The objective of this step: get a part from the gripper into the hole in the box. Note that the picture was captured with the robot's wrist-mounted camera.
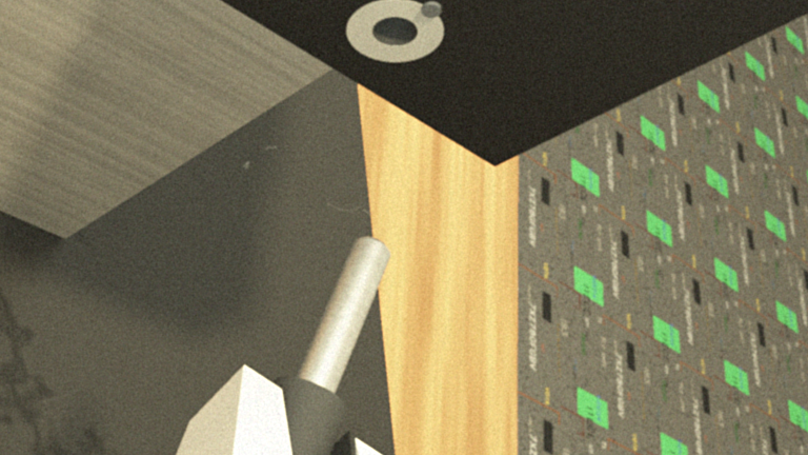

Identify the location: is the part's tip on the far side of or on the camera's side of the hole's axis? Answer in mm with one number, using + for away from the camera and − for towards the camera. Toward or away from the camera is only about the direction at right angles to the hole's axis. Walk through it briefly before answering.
Tip at [374, 245], hole at [394, 31]
Gap along the axis ≈ 20.8 mm
Pushed straight in, it lands at [380, 80]
Its miss has a component of 49.2 px away from the camera
Scale that way ≈ 5.9 px/mm
Offset = 49.2 / 5.9 = 8.3 mm
Answer: 8.3
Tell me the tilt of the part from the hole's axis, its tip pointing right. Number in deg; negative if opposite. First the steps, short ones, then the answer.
Tip at [374, 245]
20 mm back along its center line: [302, 416]
If it were straight, that would be at [366, 432]
The difference has a component of 64.5 px left
At about 10.77 px/mm, that's 64.5 / 10.77 = 6.0 mm
Its rear end leans asin(6.0 / 20) = 17° that way, so its tip points right
Answer: 17
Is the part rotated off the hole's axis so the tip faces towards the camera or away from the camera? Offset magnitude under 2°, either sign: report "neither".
away
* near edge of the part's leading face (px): [374, 237]
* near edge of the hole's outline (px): [395, 16]
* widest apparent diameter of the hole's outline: 45 px
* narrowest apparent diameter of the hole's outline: 29 px
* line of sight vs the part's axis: 60°
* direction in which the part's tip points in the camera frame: [0.37, -0.79, 0.49]
